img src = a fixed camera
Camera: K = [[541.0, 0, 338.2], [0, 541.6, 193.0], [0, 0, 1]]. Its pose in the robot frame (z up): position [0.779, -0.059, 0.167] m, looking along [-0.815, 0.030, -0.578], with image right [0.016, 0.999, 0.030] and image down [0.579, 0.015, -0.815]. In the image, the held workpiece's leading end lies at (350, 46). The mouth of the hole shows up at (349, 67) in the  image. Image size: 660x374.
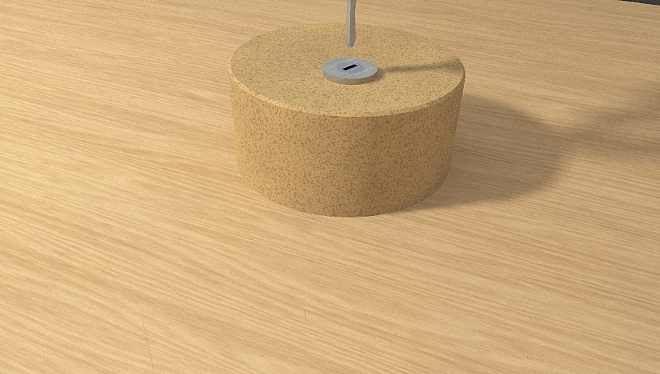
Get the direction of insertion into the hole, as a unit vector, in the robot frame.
[0.00, 0.00, -1.00]
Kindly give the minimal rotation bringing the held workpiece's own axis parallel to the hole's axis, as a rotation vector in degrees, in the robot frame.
[-1, -1, 0]
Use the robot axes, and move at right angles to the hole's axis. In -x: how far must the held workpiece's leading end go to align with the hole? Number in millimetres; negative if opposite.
0.1
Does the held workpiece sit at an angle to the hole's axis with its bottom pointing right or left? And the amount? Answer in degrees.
right, 1 deg
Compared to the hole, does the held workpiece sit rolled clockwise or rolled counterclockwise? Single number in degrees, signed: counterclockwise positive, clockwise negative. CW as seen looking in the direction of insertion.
21
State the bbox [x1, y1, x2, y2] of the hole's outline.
[341, 64, 358, 70]
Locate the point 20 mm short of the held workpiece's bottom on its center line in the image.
(351, 5)
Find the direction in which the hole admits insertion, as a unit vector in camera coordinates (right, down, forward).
[-0.03, 0.82, 0.58]
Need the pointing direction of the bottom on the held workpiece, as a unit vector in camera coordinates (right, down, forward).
[-0.01, 0.80, 0.60]
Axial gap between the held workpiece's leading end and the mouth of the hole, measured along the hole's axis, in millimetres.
10.9 mm
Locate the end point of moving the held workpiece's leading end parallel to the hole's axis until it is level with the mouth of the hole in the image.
(350, 67)
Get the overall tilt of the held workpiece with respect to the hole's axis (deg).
2 deg
